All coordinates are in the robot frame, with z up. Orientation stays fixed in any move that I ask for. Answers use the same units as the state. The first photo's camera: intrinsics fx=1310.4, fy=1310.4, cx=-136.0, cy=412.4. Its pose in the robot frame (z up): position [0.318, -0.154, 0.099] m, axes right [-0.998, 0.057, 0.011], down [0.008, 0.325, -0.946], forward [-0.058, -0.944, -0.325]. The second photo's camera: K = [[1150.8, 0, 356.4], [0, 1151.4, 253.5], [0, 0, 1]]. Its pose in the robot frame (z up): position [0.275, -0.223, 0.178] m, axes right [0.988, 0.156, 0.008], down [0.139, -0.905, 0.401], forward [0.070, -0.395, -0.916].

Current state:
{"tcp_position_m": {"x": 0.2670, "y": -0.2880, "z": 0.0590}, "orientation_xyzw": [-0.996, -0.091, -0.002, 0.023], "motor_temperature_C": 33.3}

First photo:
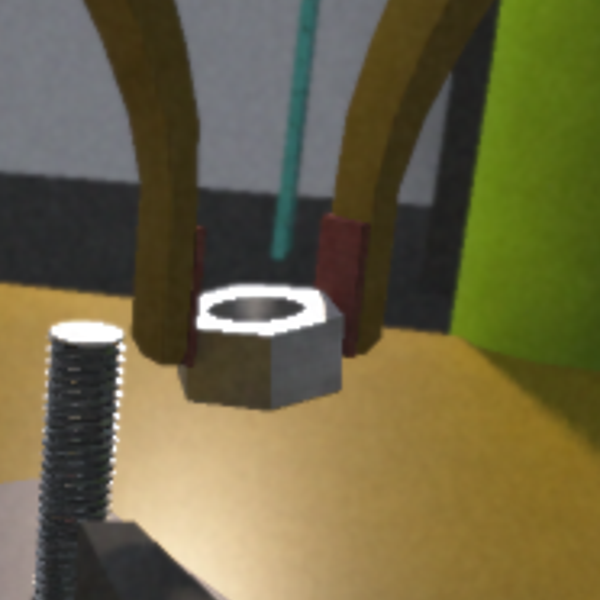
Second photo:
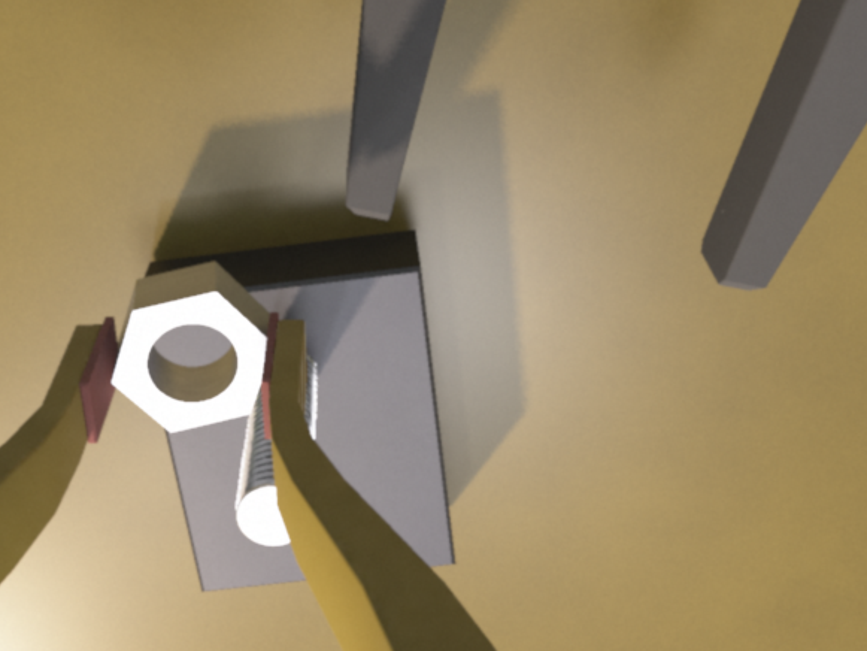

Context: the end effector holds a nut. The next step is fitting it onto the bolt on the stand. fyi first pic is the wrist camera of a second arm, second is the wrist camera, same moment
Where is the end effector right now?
{"x": 0.2670, "y": -0.2880, "z": 0.0590}
